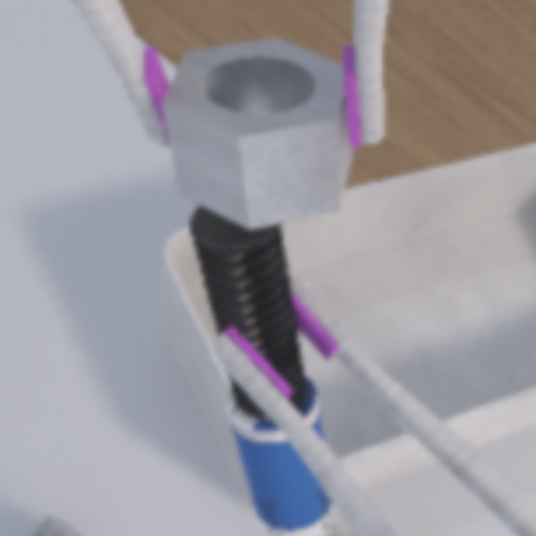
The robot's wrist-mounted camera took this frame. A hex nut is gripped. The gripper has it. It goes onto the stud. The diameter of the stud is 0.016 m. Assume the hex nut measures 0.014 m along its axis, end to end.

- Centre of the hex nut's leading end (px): (267, 177)
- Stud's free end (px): (233, 216)
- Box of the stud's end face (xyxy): [191, 190, 276, 243]
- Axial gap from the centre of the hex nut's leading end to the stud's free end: 6.3 mm
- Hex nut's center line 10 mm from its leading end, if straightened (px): (256, 112)
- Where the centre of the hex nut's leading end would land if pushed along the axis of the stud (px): (273, 214)

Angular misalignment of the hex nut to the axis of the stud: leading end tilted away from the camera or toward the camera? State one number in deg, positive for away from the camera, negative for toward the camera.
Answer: -1
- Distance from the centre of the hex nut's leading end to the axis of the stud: 6.8 mm
